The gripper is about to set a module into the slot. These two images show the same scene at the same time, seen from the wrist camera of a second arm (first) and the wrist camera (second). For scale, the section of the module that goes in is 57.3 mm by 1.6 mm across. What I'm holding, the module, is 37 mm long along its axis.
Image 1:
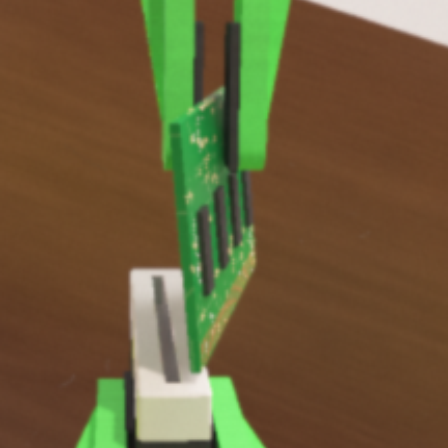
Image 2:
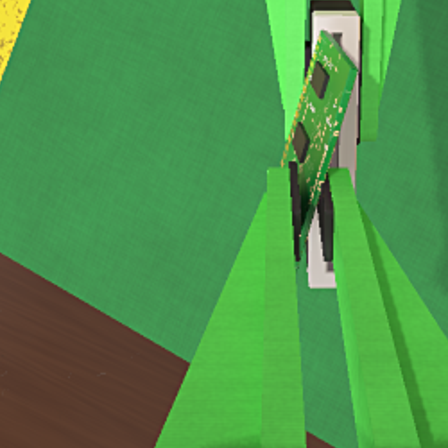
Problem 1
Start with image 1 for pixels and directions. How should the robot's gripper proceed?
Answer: Tilt the module's back end 6° right, pivoting on its leading end. Roll it 15° counterclockwise, as seen from its back end. Shift the module 0.0110 m left and 0.0018 m farther from the camera. Then slide it straight in.

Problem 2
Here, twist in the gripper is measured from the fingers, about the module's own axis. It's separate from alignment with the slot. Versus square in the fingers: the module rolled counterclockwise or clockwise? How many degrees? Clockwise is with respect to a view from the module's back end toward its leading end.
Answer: 15° clockwise
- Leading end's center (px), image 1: [228, 311]
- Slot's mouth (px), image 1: [164, 320]
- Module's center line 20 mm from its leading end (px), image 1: [218, 197]
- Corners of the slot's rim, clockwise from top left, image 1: [151, 275], [162, 275], [180, 382], [165, 382]
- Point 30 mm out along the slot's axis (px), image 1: [165, 148]
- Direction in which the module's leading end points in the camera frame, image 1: [0.09, 0.98, 0.17]
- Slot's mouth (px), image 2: [334, 155]
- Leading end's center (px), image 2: [288, 147]
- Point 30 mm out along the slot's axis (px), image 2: [345, 204]
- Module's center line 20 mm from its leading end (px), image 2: [300, 178]
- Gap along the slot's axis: 0.0024 m
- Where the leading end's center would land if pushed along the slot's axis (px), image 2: [288, 144]
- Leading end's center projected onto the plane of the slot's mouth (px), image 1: [227, 325]

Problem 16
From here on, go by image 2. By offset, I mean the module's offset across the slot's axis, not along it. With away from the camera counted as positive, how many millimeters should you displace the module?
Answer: 4.3 mm

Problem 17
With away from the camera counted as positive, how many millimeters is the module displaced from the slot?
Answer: -4.3 mm

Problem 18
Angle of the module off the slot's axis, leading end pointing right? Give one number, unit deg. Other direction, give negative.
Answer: -6

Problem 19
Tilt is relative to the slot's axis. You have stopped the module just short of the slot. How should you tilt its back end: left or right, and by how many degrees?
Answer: Left, 6°
